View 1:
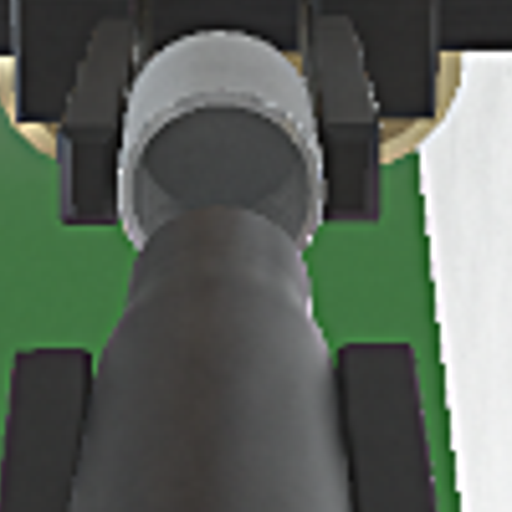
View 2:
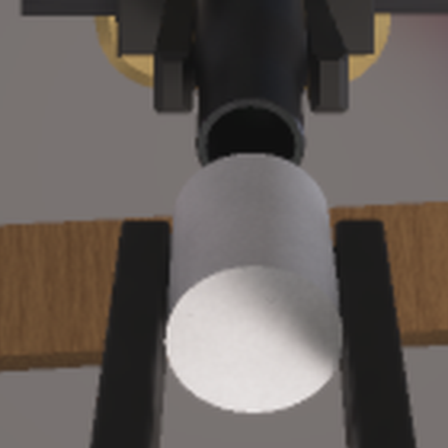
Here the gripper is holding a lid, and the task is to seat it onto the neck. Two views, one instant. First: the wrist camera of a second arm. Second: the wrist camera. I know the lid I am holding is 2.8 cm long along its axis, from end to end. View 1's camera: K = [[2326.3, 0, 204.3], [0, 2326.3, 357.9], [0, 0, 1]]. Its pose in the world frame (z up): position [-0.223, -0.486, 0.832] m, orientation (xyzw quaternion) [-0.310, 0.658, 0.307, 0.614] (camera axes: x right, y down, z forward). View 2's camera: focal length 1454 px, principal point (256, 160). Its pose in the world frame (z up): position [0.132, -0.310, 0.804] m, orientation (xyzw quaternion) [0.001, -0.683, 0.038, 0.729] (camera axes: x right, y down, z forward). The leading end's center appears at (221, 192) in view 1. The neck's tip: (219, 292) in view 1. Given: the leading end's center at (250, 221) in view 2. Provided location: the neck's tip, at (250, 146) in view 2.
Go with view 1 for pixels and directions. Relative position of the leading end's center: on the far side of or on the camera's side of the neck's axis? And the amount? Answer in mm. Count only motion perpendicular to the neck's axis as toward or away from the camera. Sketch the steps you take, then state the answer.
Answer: View 1: leading end at (221, 192), neck at (219, 292)
View 2: leading end at (250, 221), neck at (250, 146)
Let g be the gap along the axis, d the offset away from view 1's camera, and s the offset to the right in view 1
s ≈ -0.2 mm
In view 1 it looks 10.1 mm out along the axis: 0.29 g - 0.96 d = 10.1
In view 2 it looks 10.1 mm out along the axis: 0.49 g + 0.87 d + 0.04 s = 10.1
Solving: g = 25.6 mm, d = -2.8 mm
Final answer: 2.8 mm to the camera's side

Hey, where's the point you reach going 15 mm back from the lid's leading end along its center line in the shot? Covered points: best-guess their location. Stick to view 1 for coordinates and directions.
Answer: (220, 153)

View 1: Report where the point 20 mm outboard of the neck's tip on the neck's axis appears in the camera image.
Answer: (221, 233)

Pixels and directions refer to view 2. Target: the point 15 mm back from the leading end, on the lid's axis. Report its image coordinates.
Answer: (252, 281)

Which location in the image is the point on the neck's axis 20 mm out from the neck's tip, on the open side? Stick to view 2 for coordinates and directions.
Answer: (250, 216)

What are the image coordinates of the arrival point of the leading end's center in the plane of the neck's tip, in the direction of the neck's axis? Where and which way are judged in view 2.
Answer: (250, 130)

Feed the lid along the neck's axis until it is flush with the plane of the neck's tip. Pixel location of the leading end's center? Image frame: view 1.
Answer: (218, 263)
